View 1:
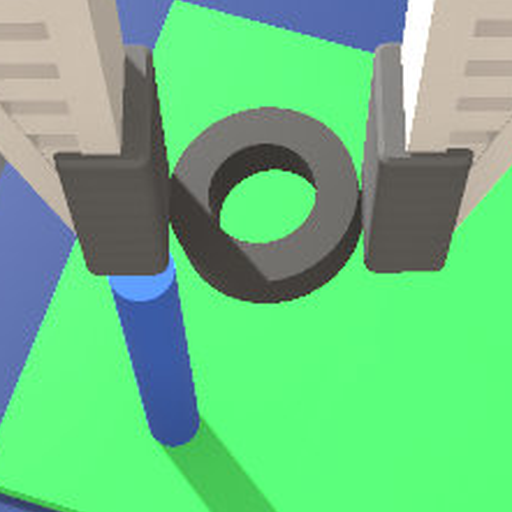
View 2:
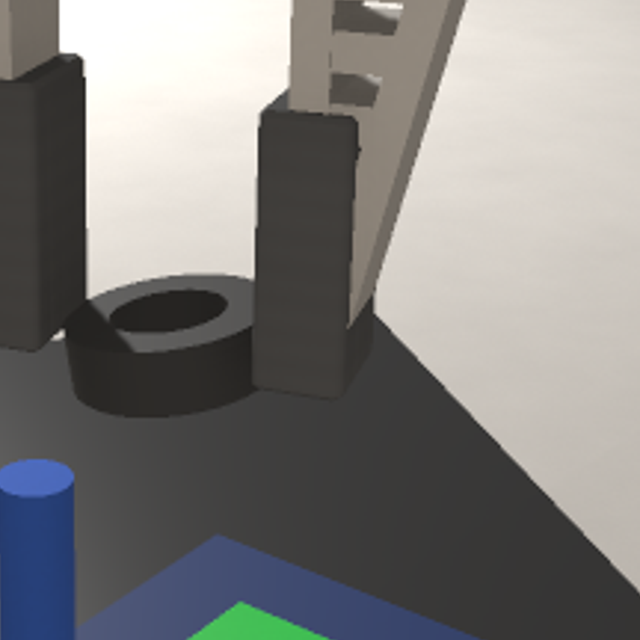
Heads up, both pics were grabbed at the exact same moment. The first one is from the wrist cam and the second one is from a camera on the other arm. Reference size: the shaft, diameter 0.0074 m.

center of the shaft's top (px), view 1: [140, 269]
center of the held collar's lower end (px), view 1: [271, 217]
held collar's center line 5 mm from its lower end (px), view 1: [263, 197]
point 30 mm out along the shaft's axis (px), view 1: [112, 139]
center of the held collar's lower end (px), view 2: [177, 374]
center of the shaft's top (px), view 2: [34, 477]
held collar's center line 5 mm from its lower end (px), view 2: [170, 322]
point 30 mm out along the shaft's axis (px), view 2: [27, 173]
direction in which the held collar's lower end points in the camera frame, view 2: [0.13, 0.94, 0.32]
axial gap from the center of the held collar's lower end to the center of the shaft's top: 1.3 cm
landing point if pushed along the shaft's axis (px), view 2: [176, 504]
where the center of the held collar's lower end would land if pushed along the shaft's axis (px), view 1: [272, 268]
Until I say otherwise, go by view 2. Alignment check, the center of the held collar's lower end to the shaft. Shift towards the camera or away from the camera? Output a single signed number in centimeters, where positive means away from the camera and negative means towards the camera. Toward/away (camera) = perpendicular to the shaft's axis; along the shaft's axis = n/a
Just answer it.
0.5
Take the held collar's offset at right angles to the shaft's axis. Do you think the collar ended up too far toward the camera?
Yes
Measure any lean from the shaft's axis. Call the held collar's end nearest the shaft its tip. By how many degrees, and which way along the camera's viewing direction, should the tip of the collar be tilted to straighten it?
3° away from the camera
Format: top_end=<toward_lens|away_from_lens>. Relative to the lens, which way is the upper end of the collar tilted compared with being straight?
top_end=away_from_lens
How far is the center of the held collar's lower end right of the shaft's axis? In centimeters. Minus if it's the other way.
1.3
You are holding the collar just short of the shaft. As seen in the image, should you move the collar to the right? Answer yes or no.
No
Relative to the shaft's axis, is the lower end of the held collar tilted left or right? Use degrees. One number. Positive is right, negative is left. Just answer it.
8
